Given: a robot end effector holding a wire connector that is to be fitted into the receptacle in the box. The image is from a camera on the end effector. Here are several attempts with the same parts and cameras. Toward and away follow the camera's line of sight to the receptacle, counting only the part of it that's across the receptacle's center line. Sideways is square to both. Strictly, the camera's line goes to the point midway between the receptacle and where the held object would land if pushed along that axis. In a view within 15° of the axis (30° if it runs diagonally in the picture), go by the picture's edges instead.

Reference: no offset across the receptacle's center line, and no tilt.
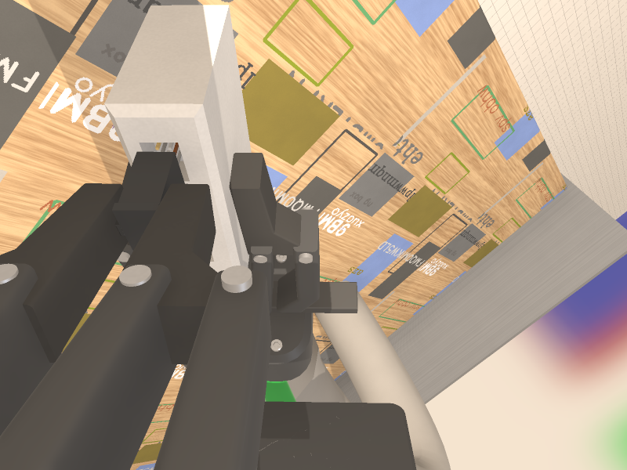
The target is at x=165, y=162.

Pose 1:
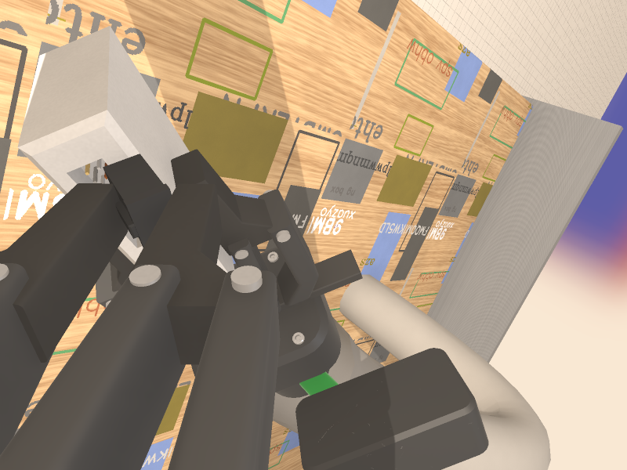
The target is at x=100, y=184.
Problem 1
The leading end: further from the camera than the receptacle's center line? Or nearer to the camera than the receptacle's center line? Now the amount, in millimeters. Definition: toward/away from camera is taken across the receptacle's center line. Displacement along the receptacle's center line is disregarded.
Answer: Nearer, 3.6 mm

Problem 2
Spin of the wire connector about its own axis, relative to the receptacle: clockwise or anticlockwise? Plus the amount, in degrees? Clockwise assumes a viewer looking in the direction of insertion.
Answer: Clockwise, 15°

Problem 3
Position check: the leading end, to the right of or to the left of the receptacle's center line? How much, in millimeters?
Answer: Right, 6.3 mm
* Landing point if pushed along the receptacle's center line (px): x=129, y=173
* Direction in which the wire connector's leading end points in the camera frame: [-0.56, -0.54, 0.63]
